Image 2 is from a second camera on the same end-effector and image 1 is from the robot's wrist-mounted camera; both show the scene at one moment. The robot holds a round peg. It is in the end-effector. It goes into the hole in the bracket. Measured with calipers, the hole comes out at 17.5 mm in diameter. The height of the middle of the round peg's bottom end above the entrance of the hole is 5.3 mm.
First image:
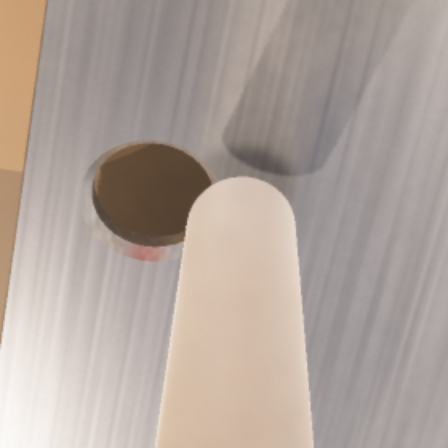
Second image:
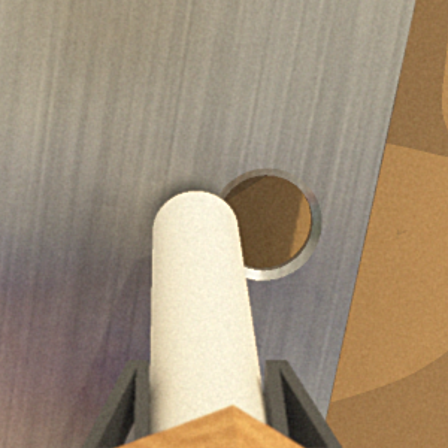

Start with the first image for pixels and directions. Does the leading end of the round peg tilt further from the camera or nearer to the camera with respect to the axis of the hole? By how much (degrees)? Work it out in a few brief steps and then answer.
If it were straight, the round peg would be seen about 37° from end-on
It's seen about 25° from end-on
Its back end leans 37 - 25 = 12° nearer to the camera, so its leading end points further from the camera
Final answer: further, 12°
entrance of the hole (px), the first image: (151, 202)
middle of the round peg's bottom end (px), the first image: (241, 228)
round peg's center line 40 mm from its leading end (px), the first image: (235, 407)
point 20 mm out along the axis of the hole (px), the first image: (129, 300)
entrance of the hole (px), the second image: (265, 225)
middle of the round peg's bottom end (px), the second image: (195, 231)
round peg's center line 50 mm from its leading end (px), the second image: (204, 374)
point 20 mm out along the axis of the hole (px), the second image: (281, 247)
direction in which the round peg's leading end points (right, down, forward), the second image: [0.00, -0.50, 0.87]
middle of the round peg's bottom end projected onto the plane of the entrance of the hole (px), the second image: (193, 226)
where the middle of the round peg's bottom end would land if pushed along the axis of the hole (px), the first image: (243, 205)
